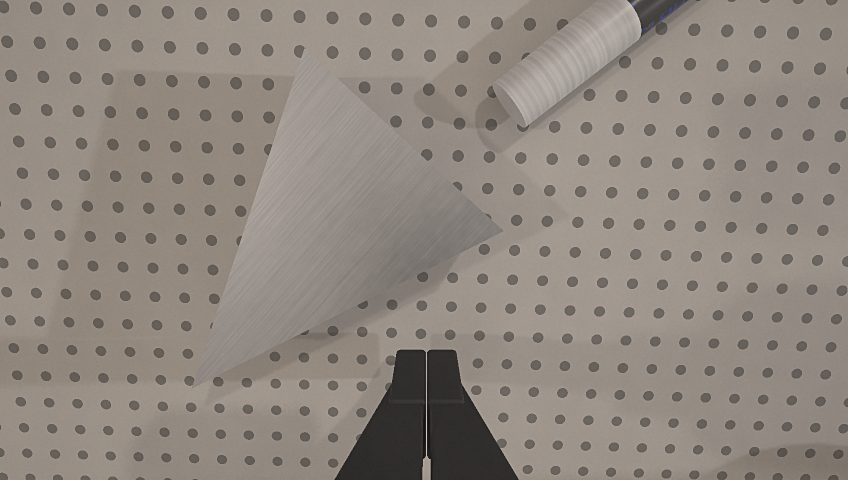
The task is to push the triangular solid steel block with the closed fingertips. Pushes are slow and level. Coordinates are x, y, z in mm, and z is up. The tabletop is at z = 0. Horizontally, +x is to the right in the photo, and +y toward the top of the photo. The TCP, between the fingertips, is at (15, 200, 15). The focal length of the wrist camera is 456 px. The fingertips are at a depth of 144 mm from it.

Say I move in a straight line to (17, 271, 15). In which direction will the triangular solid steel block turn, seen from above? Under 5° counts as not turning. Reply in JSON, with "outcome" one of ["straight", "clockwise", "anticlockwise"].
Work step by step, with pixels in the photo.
The push goes from (426, 373) to (433, 141).
In the photo, it goes mostly up.
The center of mass is at (344, 220).
The push's line passes right of the center of mass.
Pushing up, right of the center of mass, turns it counterclockwise.
Answer: {"outcome": "anticlockwise"}
